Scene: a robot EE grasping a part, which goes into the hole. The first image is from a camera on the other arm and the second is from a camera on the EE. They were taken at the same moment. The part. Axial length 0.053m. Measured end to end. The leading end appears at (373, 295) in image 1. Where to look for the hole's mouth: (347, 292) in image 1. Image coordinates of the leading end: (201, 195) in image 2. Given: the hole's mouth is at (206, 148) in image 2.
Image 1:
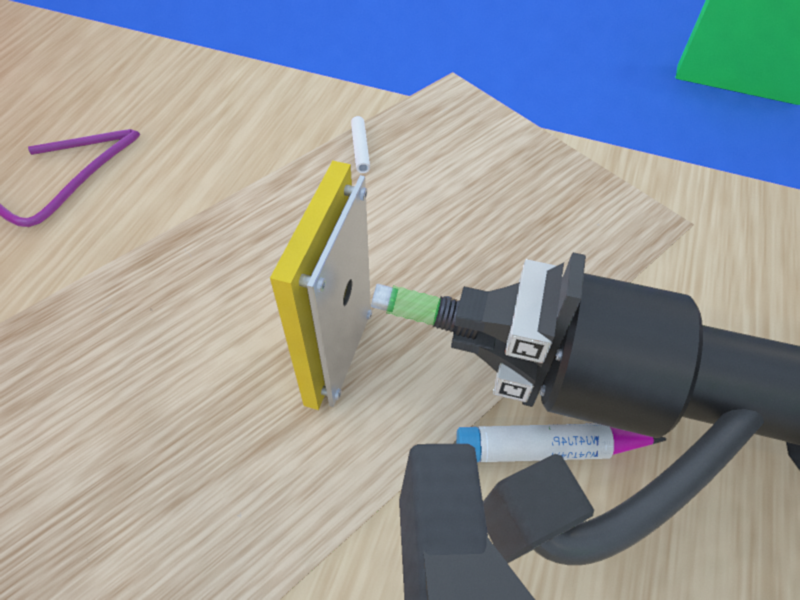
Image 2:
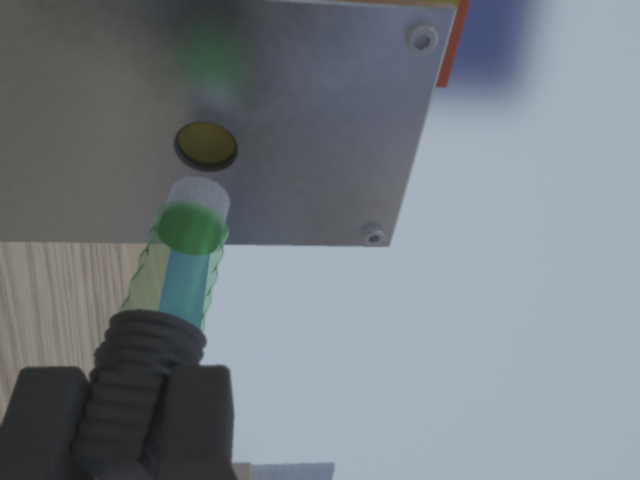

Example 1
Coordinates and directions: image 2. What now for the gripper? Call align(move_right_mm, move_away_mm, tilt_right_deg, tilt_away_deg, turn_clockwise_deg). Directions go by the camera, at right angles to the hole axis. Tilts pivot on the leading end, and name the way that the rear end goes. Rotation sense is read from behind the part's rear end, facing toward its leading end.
align(-0.4, -2.3, 7, -6, 0)
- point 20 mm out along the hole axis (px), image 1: (387, 302)
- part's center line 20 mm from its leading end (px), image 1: (413, 305)
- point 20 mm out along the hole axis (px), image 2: (196, 213)
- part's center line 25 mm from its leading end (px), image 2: (168, 300)
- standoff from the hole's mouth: 13 mm
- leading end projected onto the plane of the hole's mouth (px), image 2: (206, 156)
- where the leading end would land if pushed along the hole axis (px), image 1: (349, 289)
